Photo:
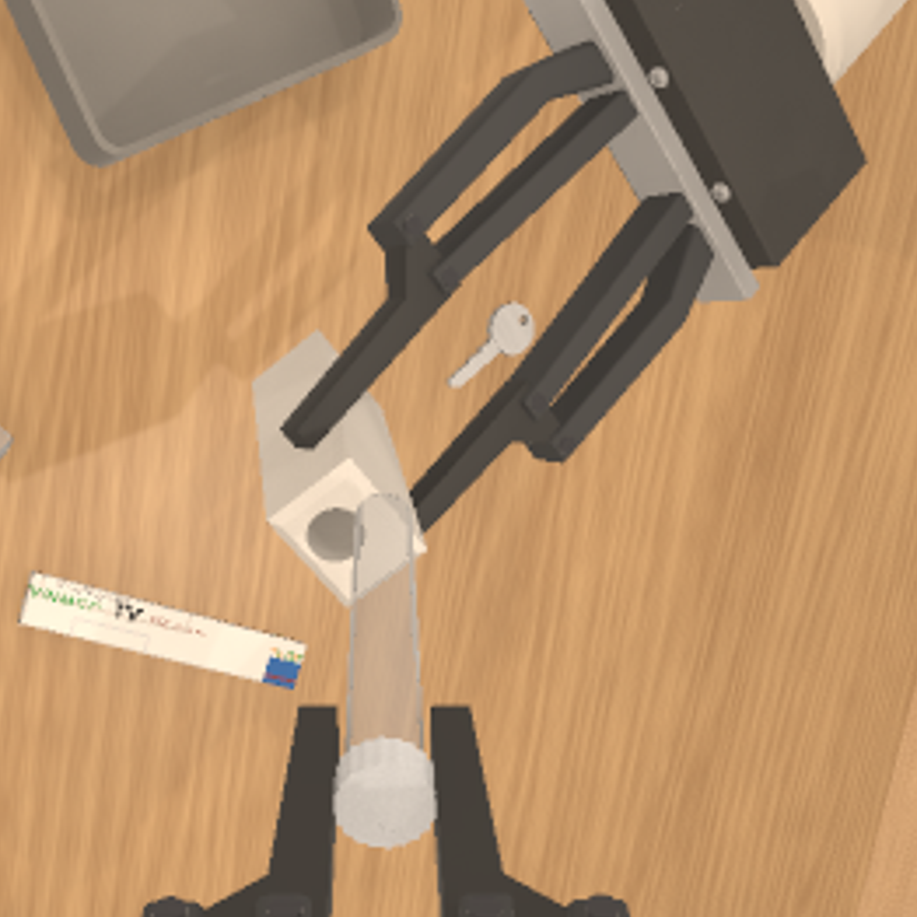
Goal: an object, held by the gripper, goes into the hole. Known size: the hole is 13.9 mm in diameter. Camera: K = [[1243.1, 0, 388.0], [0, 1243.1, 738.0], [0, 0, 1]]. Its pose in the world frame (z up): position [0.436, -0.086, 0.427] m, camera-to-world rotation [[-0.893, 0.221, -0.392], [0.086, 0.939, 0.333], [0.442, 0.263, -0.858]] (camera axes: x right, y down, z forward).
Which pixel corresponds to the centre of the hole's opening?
(336, 535)
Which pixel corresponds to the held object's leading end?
(383, 518)
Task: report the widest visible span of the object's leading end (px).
52 px
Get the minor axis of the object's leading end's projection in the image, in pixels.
48 px
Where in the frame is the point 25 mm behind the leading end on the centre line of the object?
(383, 568)
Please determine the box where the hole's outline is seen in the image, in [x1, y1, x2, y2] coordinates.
[306, 508, 365, 561]
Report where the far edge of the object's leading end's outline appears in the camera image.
(388, 541)
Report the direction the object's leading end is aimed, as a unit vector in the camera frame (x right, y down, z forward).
[-0.01, -0.56, 0.83]
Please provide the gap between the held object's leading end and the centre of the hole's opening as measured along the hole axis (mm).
11.2 mm
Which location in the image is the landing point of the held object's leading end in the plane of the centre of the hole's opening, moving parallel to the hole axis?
(377, 496)
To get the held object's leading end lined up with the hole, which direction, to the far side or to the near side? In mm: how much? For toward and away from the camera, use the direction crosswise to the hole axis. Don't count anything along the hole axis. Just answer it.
far side, 7.2 mm
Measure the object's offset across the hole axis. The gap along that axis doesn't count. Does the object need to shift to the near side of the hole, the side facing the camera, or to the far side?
far
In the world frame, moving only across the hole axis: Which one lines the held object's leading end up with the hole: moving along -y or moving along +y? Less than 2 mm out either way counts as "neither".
+y
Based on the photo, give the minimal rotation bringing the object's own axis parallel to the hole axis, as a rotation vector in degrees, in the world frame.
[-2, -6, 3]
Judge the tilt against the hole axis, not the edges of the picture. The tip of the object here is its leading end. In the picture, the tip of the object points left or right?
right
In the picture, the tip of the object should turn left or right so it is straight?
left
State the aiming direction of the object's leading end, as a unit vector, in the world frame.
[-0.44, -0.25, -0.86]
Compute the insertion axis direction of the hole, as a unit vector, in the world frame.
[-0.33, -0.29, -0.90]
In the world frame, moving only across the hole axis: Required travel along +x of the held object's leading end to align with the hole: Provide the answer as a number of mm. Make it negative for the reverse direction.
8.8
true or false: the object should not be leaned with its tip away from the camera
true
